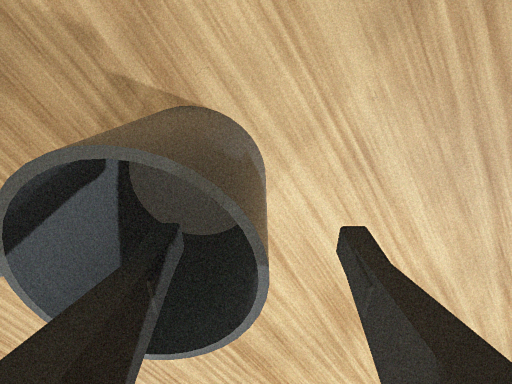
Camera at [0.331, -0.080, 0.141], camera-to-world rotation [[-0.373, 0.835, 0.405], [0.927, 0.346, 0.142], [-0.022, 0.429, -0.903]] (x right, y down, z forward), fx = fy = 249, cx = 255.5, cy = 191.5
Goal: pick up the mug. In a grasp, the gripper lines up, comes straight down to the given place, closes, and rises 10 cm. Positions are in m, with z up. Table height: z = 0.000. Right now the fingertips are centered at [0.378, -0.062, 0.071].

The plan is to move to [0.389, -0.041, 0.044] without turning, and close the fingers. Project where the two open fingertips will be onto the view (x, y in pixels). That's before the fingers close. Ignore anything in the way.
[236, 234] and [350, 236]

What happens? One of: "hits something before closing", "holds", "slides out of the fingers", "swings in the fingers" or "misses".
holds

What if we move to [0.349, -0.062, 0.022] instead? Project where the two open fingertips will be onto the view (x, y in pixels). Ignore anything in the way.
[228, 129] and [340, 130]

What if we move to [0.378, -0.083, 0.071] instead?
[120, 216] and [279, 218]
